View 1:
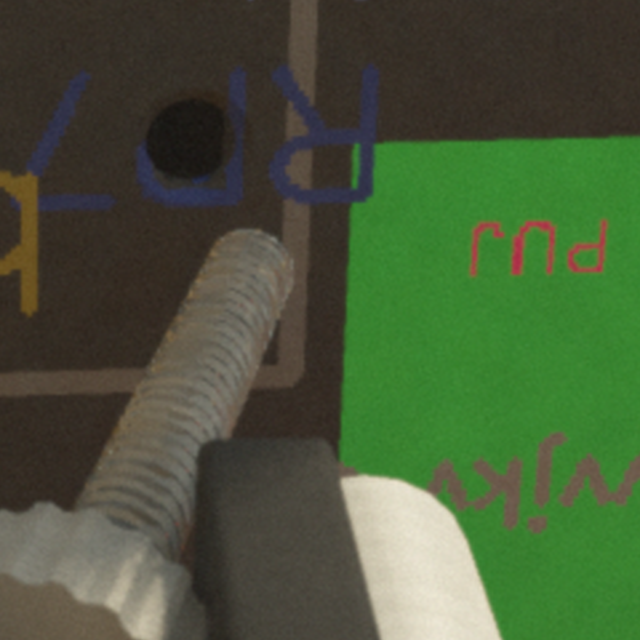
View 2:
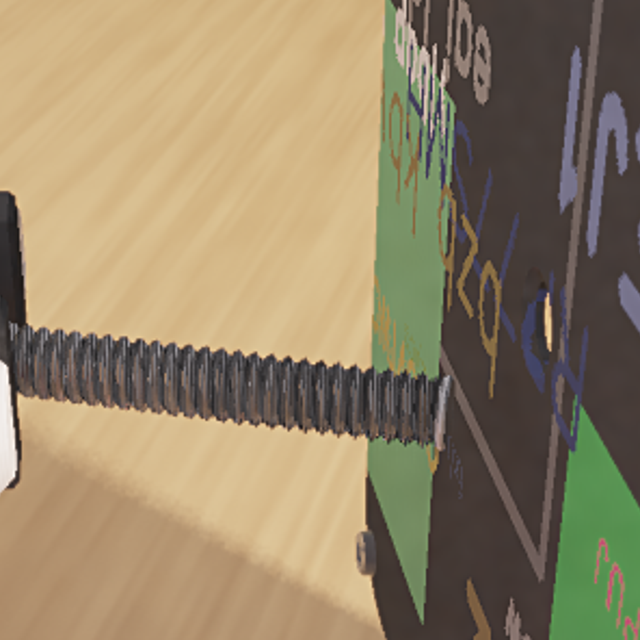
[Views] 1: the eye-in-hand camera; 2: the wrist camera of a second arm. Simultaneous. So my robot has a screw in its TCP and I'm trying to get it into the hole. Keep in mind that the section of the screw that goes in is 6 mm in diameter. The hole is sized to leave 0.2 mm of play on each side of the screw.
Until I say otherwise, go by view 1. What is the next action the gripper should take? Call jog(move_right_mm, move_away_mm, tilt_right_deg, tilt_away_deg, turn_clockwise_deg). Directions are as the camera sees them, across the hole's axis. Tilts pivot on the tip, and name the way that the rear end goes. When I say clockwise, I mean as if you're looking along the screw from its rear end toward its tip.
jog(-1.1, -6.4, 20, 7, 0)
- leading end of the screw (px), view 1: [251, 267]
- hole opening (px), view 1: [192, 146]
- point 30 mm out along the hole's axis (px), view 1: [265, 366]
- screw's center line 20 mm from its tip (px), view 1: [178, 421]
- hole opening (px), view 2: [536, 323]
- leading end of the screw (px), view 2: [449, 413]
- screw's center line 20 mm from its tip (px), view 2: [198, 382]
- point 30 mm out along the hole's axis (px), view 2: [147, 343]
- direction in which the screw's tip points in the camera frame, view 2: [0.98, 0.13, -0.16]
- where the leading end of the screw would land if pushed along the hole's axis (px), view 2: [540, 407]
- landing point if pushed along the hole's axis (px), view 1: [235, 220]
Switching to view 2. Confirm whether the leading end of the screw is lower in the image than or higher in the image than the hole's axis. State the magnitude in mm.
7 mm lower
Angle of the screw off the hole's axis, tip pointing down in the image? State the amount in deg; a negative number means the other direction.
10
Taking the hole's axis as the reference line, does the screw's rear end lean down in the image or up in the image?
up
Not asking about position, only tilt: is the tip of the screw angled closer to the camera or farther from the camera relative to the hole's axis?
closer
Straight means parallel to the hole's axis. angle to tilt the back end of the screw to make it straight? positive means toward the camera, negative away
+19°
